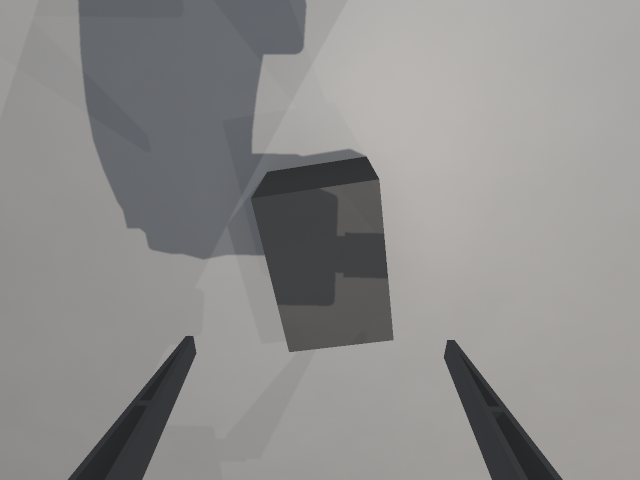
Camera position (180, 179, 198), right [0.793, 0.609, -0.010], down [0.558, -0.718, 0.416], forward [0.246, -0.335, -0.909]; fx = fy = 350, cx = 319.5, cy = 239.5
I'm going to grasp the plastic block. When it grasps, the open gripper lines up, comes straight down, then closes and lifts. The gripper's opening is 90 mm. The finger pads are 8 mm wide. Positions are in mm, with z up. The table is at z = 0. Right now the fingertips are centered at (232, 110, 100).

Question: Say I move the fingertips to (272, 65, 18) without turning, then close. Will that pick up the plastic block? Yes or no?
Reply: No

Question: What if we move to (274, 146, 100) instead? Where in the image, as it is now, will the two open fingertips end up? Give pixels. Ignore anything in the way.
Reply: (349, 338) and (604, 342)

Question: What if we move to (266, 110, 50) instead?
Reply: (285, 310) and (462, 313)

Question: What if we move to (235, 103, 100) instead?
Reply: (191, 359) and (436, 363)

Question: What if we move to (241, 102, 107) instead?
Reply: (197, 383) and (452, 388)

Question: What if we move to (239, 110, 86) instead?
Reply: (221, 329) and (447, 333)

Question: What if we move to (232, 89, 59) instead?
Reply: (202, 313) and (388, 316)

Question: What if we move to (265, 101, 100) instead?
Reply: (257, 399) and (488, 403)
